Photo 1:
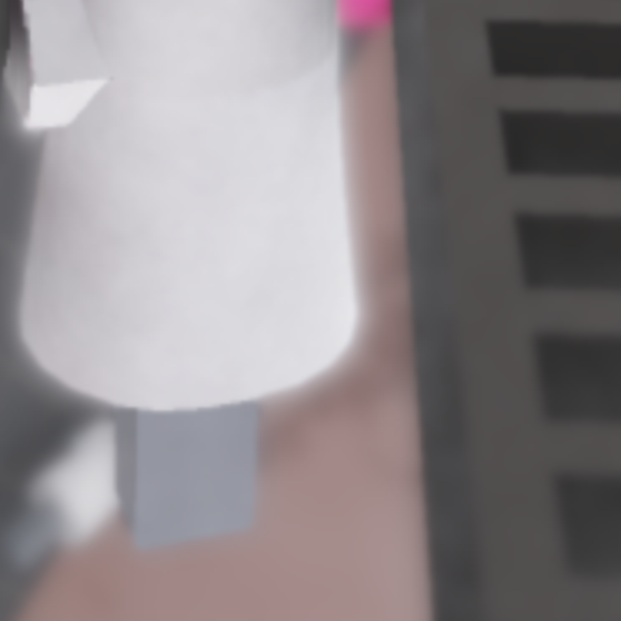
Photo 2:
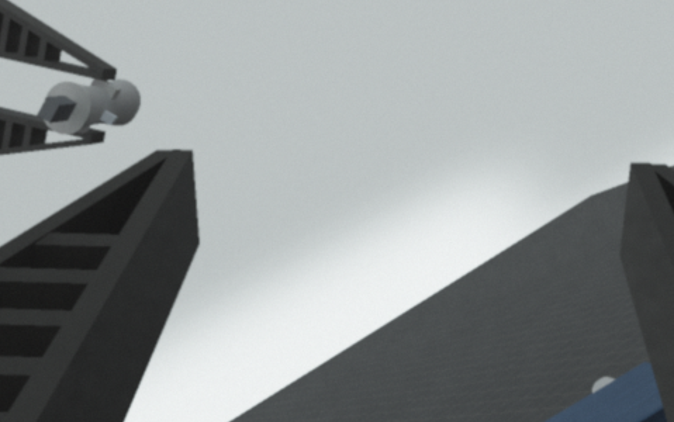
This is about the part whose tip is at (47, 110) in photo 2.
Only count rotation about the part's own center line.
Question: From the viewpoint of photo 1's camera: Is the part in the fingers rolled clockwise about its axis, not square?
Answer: No
